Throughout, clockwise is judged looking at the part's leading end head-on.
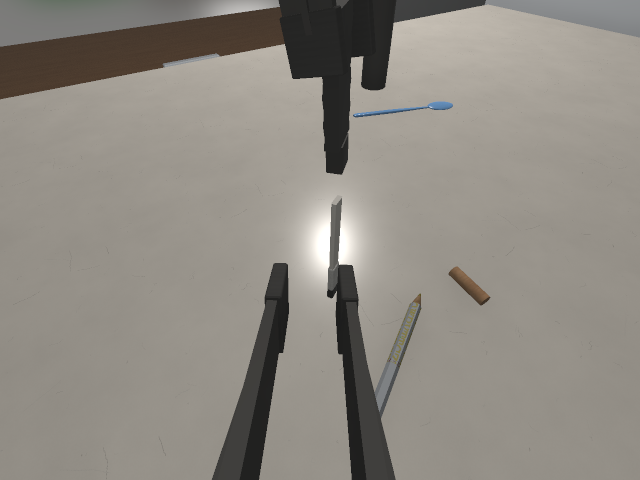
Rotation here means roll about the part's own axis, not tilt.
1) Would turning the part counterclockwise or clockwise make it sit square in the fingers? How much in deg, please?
counterclockwise, 12 degrees
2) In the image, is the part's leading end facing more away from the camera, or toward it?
away
